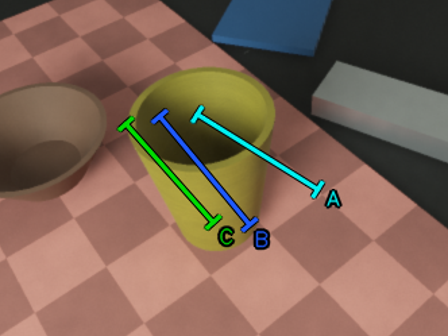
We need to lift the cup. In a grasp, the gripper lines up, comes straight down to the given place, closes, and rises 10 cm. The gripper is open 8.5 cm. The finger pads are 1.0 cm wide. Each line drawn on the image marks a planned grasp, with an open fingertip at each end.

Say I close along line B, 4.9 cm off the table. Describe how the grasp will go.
It's held firmly, and lifts cleanly.
